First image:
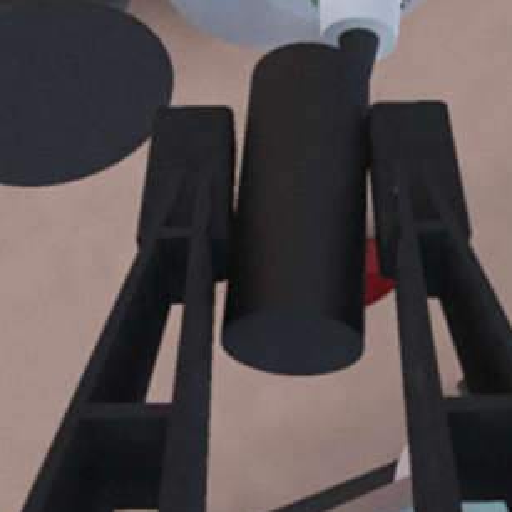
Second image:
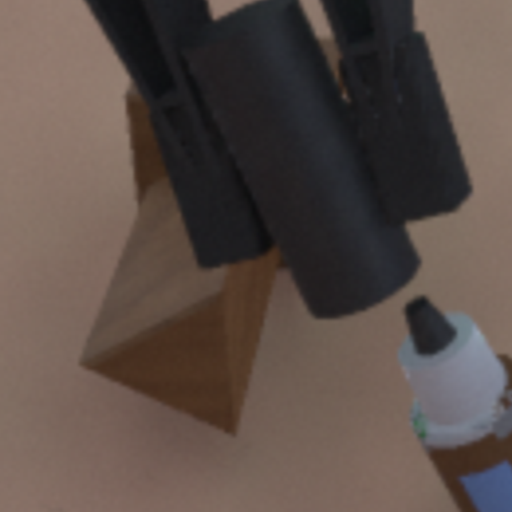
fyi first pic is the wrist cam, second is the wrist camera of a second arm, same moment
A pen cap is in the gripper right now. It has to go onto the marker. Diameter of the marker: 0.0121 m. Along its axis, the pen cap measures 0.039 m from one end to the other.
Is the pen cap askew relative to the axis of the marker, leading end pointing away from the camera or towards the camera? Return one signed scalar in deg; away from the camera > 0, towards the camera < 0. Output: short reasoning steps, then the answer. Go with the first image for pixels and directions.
Leading end at [310, 83]
30 mm back along its center line: [297, 273]
If it were straight, that would be at [300, 292]
The difference has a component of 14.8 px towards the camera
At about 2.98 px/mm, that's 14.8 / 2.98 = 5.0 mm
Its back end leans asin(5.0 / 30) = 10° that way, so its leading end points away from the camera
So: 10
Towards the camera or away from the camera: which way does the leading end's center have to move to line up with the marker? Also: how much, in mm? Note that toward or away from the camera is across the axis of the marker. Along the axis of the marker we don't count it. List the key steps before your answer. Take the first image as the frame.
The first image: leading end at [310, 83], marker at [358, 76]
The second image: leading end at [365, 287], marker at [416, 305]
Let g be the gap along the axis, d the offset away from the first image's camera, and s the offset to the right in the first image
s ≈ -6.5 mm
In the first image it looks 0.9 mm out along the axis: 0.83 g + 0.55 d + 0.02 s = 0.9
In the second image it looks 5.3 mm out along the axis: 0.87 g - 0.45 d - 0.22 s = 5.3
Solving: g = 3.0 mm, d = -2.7 mm
So: away, 2.7 mm
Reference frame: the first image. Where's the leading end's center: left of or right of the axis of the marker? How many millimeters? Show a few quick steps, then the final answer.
Leading end at [310, 83], marker at [358, 76]
Gap along the axis ≈ 3.0 mm
Pushed straight on, it lands at [311, 64]
Its miss has a component of 47.0 px left
Scale that way ≈ 7.26 px/mm
Offset = 47.0 / 7.26 = 6.5 mm
So: left, 6.5 mm
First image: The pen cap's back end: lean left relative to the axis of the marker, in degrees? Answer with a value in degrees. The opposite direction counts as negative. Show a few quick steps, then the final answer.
Leading end at [310, 83]
30 mm back along its center line: [297, 273]
If it were straight, that would be at [300, 292]
The difference has a component of 3.2 px left
At about 8.4 px/mm, that's 3.2 / 8.4 = 0.4 mm
Its back end leans asin(0.4 / 30) = 1° that way, so its leading end points right
So: 1
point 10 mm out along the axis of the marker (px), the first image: [356, 139]
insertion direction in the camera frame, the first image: [0.04, -0.90, 0.42]
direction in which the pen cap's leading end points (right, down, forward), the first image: [0.05, -0.82, 0.57]
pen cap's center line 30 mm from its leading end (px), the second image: [269, 84]
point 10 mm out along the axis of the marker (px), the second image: [382, 244]
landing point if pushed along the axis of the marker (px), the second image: [375, 304]
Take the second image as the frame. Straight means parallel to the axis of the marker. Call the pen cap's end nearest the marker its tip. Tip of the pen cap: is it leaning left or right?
Left.
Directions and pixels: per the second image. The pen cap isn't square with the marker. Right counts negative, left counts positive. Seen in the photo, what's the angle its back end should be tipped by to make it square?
4°
